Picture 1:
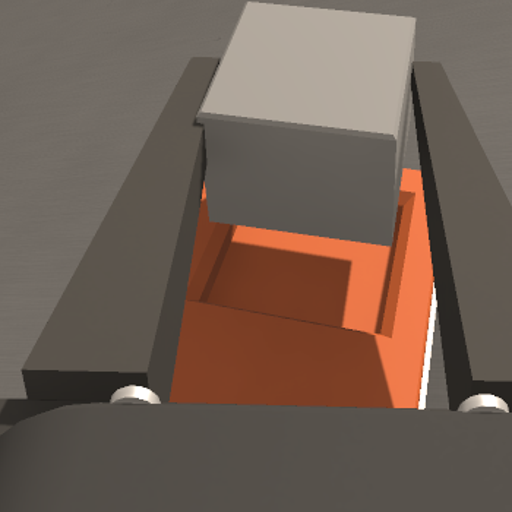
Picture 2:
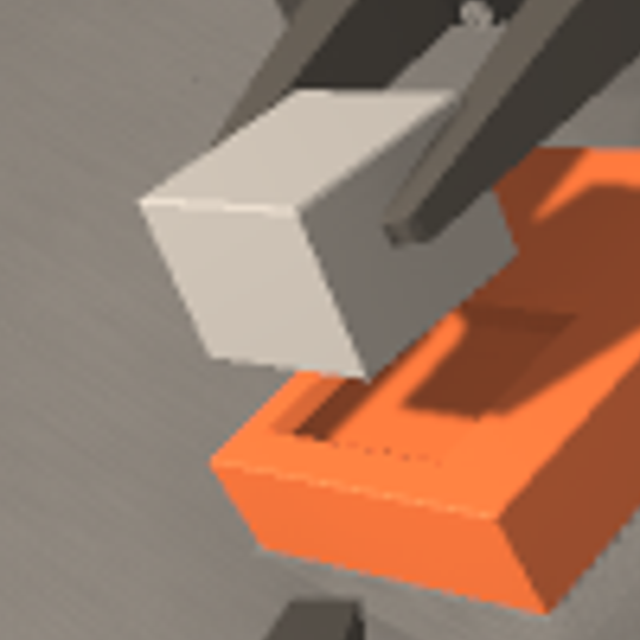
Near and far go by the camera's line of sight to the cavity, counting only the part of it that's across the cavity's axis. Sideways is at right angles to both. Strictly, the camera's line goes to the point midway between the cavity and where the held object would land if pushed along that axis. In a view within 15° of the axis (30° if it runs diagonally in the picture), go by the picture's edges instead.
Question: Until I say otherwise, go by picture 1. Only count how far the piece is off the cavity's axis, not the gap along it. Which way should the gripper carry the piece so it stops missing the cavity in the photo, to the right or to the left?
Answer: It should carry it to the left.
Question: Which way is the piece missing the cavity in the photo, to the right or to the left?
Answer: It's missing it to the right.
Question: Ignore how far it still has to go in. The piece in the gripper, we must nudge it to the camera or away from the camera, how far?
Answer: To the camera, 4.6 mm.
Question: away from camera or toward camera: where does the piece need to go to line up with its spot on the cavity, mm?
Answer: toward camera, 4.6 mm
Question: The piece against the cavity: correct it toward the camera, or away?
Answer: toward the camera
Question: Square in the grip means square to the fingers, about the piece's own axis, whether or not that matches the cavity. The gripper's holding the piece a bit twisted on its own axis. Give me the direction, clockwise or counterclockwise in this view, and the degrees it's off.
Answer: Clockwise, 10°
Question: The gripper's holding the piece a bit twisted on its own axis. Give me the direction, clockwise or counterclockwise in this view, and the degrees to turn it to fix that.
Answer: Counterclockwise, 10°
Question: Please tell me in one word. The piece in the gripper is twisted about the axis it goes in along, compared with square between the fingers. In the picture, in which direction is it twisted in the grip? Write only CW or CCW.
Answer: CW
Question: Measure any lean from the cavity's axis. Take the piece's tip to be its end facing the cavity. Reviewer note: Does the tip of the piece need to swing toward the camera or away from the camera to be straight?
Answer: The tip needs to swing 6° toward the camera.
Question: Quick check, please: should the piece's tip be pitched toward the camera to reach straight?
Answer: Yes
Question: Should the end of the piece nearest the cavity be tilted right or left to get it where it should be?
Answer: left
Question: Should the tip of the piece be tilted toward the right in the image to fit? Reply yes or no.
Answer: no
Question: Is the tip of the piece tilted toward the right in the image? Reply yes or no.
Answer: yes
